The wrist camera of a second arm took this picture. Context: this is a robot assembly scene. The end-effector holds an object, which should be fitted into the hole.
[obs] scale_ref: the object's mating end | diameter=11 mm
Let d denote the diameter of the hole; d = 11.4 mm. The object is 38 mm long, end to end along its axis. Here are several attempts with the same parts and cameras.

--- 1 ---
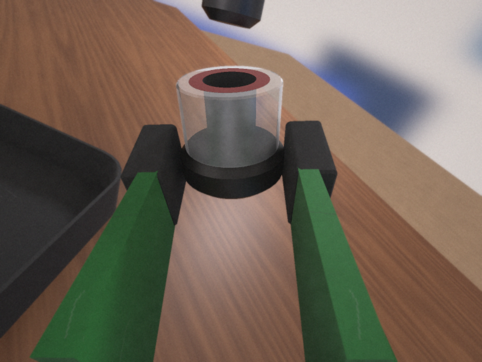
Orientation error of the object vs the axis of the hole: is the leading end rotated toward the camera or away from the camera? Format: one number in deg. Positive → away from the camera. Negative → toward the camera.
-9
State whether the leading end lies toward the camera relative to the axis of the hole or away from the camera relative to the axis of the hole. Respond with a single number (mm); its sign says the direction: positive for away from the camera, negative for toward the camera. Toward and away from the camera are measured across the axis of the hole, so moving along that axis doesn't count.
-1.4
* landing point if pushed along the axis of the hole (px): (231, 81)

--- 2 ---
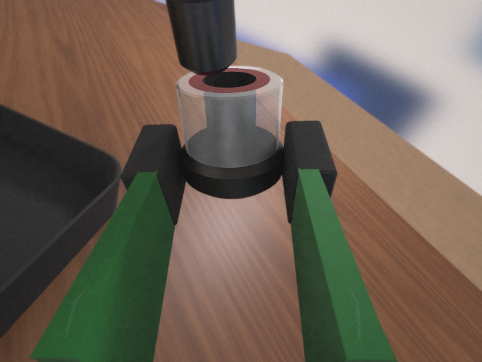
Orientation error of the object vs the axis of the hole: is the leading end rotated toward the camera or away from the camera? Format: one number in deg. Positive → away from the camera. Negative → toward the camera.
14
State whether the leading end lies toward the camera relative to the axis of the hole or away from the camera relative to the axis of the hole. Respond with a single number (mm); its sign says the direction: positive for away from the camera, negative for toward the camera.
-3.6
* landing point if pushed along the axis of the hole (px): (210, 85)
